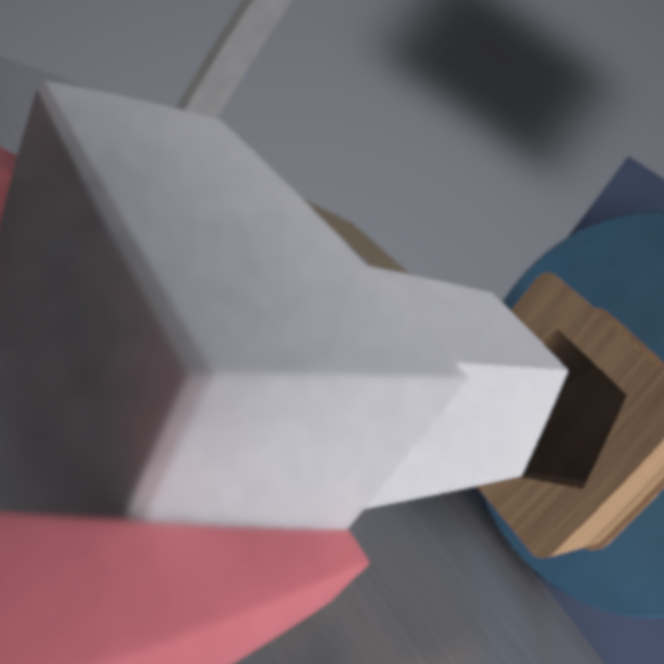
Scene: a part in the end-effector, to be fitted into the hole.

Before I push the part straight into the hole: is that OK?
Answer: No. Swing the part's rear end 9 degrees up in the image and 3 degrees toward the camera, pivoting on its tip. Twist it 3 degrees counterclockwise, as seen from its rear end. Then push it straight in.
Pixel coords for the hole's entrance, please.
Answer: [547, 412]
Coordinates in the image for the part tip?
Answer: [486, 388]
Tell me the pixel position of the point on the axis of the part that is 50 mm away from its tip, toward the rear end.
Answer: [316, 388]
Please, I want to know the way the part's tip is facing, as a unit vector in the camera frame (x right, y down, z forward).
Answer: [0.77, -0.05, 0.64]
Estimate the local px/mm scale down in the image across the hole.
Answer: 3.7
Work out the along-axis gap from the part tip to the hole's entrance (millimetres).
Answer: 40.4 mm
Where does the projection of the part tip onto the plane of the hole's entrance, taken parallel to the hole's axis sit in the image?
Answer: [551, 408]
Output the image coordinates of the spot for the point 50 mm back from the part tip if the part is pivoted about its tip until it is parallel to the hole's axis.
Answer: [339, 345]
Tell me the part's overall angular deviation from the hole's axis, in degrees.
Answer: 9 degrees
